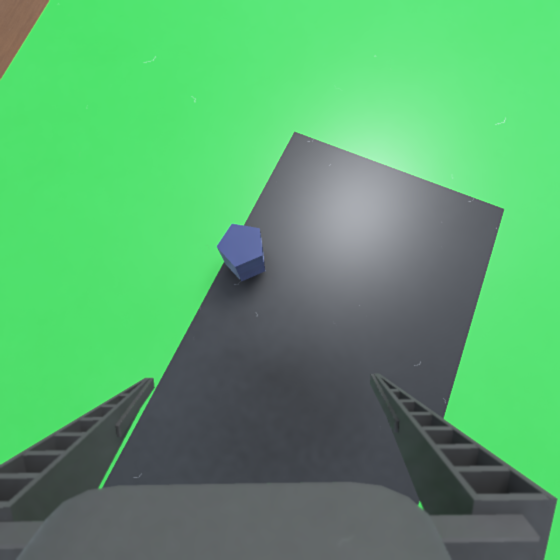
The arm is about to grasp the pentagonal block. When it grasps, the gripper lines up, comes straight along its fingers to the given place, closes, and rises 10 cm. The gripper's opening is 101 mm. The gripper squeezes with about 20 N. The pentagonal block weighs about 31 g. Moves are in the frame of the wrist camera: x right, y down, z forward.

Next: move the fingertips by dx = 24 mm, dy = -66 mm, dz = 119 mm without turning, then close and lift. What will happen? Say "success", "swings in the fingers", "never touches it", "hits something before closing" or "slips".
hits something before closing
